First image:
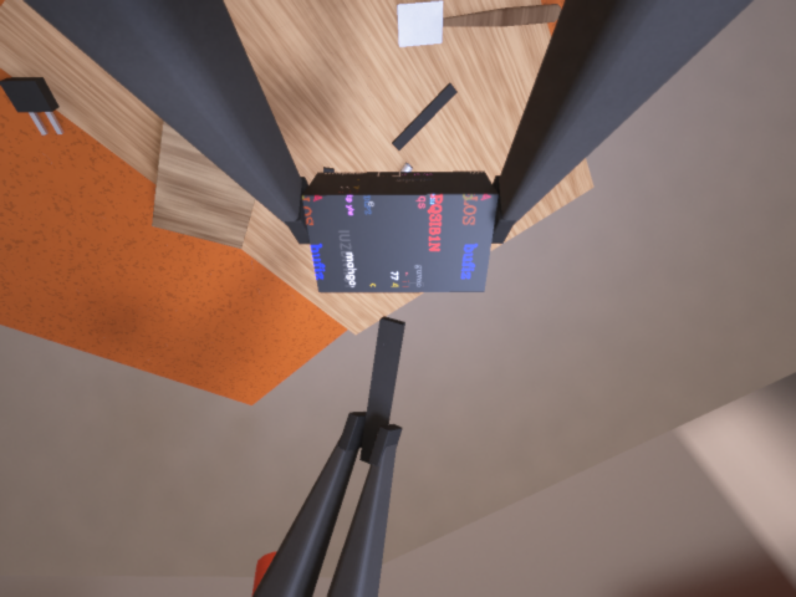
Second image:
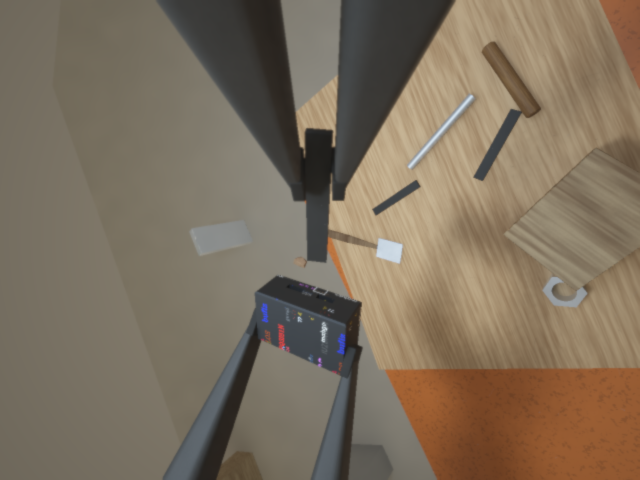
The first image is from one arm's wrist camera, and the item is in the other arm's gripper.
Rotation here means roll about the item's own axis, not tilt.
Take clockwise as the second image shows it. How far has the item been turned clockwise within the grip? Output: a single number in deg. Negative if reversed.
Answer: +8
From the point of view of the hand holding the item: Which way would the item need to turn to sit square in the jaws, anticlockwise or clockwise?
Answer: anticlockwise
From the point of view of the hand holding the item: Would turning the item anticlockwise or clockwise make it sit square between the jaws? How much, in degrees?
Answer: 8° anticlockwise
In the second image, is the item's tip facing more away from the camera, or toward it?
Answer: away
